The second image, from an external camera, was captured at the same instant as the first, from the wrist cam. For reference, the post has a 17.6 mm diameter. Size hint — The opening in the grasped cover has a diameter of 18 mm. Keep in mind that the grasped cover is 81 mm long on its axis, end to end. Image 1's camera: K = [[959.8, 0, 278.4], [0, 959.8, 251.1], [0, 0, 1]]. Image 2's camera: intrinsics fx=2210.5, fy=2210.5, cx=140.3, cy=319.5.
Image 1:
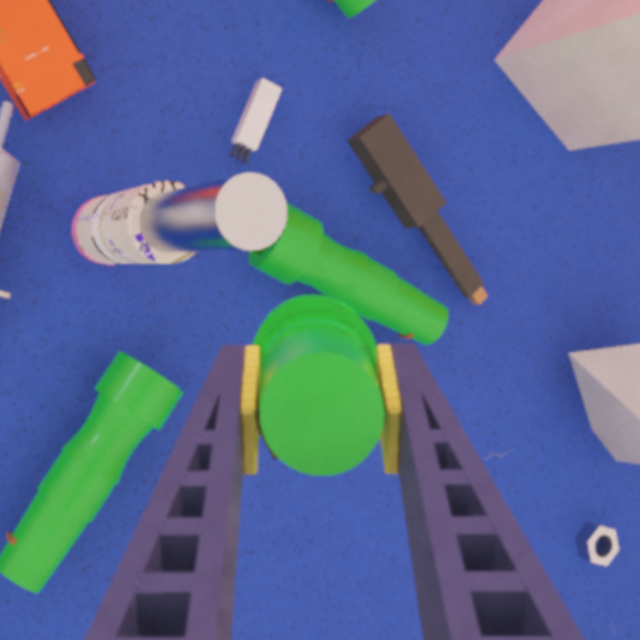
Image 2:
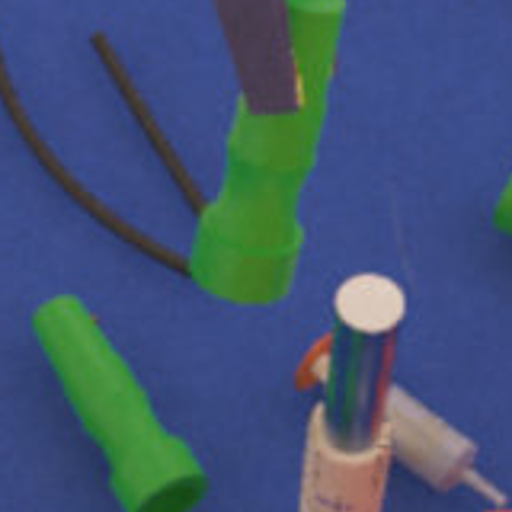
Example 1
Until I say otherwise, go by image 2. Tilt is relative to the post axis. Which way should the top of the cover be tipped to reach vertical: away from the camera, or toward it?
toward
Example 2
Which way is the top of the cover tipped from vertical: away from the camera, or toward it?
away
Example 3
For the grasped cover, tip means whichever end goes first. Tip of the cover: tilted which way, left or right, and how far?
7.8° to the left
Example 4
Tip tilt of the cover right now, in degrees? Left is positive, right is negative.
+7.8°
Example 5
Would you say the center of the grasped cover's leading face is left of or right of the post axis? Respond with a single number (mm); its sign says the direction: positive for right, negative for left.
-34.5
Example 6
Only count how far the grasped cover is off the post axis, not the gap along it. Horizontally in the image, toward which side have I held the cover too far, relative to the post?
The left.
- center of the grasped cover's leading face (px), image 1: (312, 354)
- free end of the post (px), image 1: (251, 211)
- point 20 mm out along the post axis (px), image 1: (288, 206)
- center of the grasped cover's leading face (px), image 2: (239, 276)
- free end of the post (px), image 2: (370, 302)
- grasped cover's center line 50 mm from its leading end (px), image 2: (281, 108)
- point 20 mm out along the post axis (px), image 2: (376, 258)
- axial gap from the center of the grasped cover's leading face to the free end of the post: 6.5 mm
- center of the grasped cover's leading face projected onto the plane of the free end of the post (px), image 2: (238, 290)
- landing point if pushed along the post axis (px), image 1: (300, 351)
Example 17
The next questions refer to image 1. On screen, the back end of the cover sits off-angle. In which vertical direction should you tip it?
Up
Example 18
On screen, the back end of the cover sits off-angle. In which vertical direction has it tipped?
Down
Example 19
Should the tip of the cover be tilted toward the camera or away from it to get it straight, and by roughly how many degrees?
Toward the camera, 24.9°
